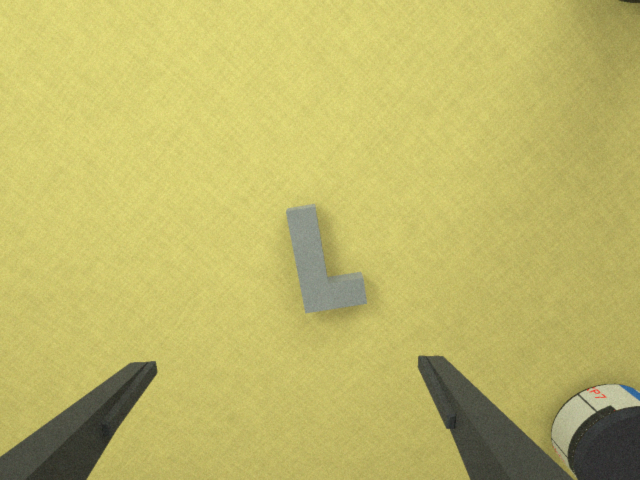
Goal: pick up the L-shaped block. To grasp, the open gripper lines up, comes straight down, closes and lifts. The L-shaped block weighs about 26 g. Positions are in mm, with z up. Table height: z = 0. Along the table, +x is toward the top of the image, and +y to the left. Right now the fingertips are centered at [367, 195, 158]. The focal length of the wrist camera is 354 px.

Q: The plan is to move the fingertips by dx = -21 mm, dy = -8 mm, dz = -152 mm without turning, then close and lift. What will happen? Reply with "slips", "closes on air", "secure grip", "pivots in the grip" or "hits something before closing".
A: secure grip

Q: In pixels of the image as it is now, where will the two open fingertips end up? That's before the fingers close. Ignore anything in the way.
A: [262, 269] and [368, 267]

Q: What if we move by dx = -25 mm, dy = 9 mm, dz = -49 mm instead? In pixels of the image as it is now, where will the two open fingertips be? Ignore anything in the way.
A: [191, 351] and [364, 347]

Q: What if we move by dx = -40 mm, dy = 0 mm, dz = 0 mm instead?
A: [171, 475] and [409, 470]

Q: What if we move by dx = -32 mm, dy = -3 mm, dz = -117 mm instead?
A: [247, 303] and [368, 300]

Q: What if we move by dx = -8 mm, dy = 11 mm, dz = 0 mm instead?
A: [125, 390] and [381, 384]

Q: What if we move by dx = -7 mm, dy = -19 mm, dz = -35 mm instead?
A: [244, 330] and [438, 326]

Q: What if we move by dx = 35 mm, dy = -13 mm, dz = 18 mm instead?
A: [163, 275] and [508, 268]

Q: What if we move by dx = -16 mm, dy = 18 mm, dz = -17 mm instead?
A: [132, 377] and [351, 372]
